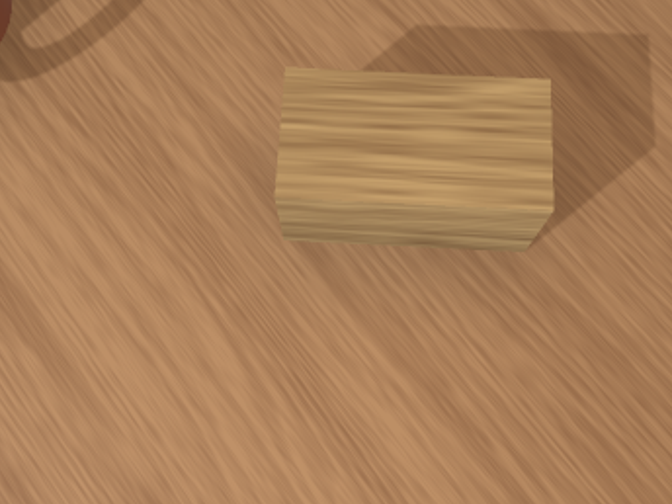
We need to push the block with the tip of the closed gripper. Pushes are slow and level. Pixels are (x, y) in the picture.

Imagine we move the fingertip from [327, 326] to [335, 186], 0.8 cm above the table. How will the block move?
It slides, and turns clockwise by about 30° (seen from above).

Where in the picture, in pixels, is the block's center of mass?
[410, 163]

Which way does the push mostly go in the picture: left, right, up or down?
up
